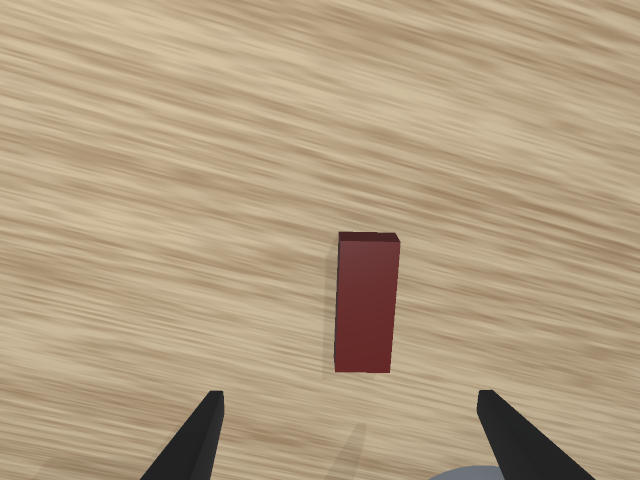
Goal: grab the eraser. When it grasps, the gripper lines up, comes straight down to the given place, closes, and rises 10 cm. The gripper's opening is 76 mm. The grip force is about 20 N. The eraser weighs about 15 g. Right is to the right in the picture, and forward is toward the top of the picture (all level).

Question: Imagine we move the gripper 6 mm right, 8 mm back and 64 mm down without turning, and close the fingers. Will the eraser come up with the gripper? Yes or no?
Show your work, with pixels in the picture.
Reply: Open fingertips: [265, 324] and [441, 324]
Their height above the table: 6 mm
Way in: clear.
The fingers overlap it by 7 mm from their tips.
Width at the pads: 23 mm
Once gripped, the pads press on it head-on.
Weight: about 15 g
Center of mass: [364, 303], 10 mm horizontally from the middle of where it's gripped
The pads can hold that.
Answer: Yes
